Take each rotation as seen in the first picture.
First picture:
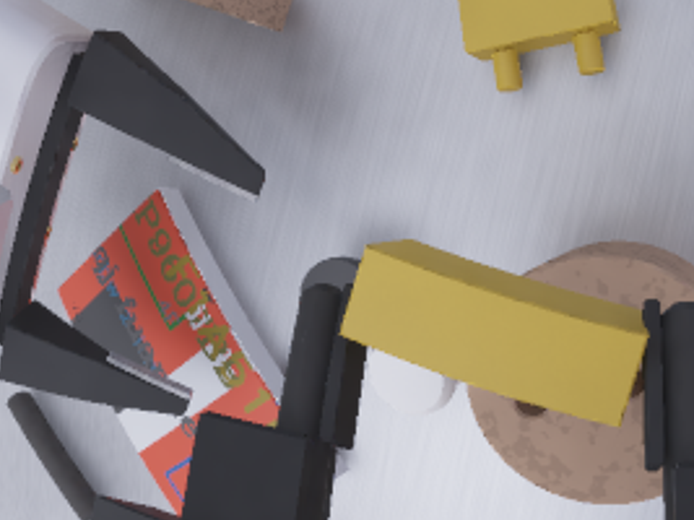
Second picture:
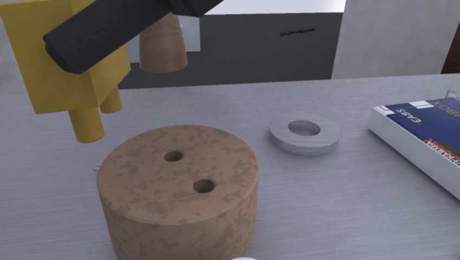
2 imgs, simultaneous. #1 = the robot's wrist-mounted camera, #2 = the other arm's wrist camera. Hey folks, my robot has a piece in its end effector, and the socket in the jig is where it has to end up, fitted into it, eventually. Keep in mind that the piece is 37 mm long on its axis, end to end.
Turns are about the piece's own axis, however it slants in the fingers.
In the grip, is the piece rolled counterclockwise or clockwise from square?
Clockwise
